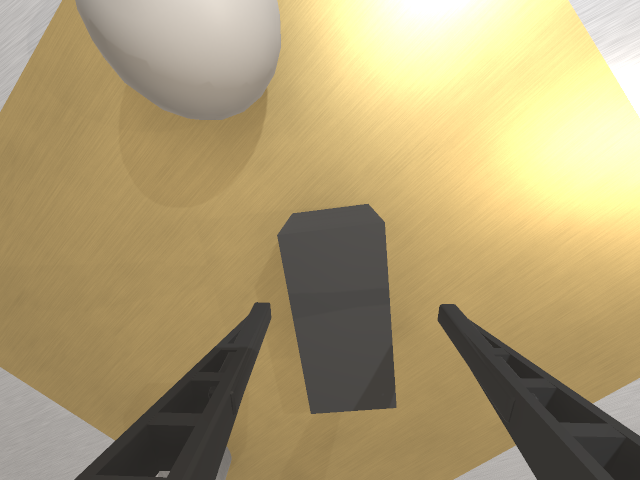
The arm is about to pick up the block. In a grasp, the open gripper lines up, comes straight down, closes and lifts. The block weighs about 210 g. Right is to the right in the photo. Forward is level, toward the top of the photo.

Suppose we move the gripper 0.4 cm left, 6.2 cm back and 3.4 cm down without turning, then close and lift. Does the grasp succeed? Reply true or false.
true

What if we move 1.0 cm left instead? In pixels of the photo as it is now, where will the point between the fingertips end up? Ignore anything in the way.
(330, 311)

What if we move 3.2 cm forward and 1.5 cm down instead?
(353, 225)

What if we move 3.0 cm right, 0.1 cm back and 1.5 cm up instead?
(443, 339)

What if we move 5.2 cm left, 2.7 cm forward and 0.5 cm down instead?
(223, 243)

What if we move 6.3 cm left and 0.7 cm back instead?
(203, 322)

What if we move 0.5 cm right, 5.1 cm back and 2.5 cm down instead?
(354, 368)
